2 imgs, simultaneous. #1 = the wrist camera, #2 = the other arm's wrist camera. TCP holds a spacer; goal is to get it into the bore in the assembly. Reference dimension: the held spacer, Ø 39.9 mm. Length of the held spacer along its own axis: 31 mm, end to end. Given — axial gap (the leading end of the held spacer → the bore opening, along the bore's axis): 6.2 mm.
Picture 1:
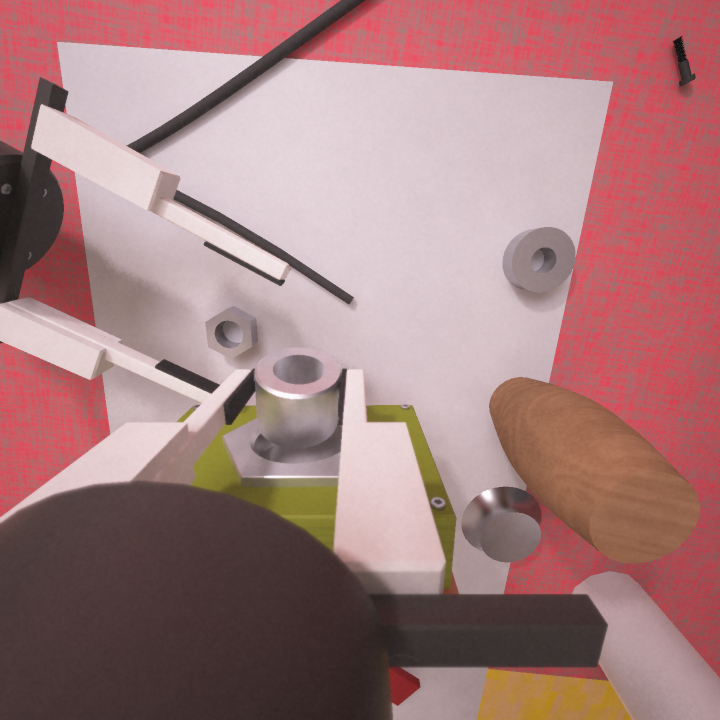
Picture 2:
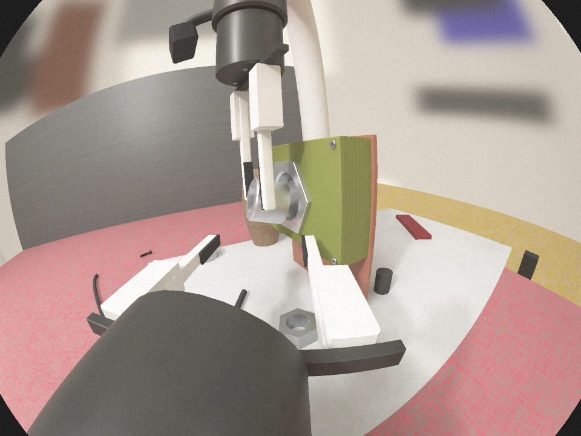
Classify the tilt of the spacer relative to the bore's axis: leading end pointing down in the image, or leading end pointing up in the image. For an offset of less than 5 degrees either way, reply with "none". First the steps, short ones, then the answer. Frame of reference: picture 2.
Leading end at (281,203)
30 mm back along its center line: (251,199)
If it were straight, that would be at (252,209)
The difference has a component of 9.9 px up in the image
At about 1.09 px/mm, that's 9.9 / 1.09 = 9.1 mm
Its back end leans asin(9.1 / 30) = 18° that way, so its leading end points down in the image
So: Down
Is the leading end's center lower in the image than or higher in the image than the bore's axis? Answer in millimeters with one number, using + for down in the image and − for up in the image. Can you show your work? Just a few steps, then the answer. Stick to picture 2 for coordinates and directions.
Leading end at (281,203), bore at (285,196)
Gap along the axis ≈ 6.2 mm
Pushed straight in, it lands at (287,202)
Its miss has a component of 6.5 px down in the image
Scale that way ≈ 1.02 px/mm
Offset = 6.5 / 1.02 = 6.4 mm
So: 6.4
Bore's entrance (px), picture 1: (301,435)
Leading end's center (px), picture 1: (298,418)
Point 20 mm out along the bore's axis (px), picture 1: (300,397)
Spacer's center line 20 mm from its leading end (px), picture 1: (298,387)
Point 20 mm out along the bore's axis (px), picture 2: (266,199)
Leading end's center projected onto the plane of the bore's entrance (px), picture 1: (298,429)
